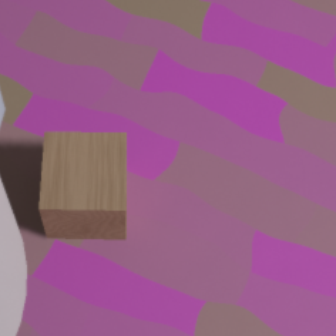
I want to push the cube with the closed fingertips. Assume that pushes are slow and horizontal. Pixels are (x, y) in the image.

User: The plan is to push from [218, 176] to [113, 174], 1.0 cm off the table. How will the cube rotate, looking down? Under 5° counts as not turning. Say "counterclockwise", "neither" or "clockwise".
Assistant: counterclockwise
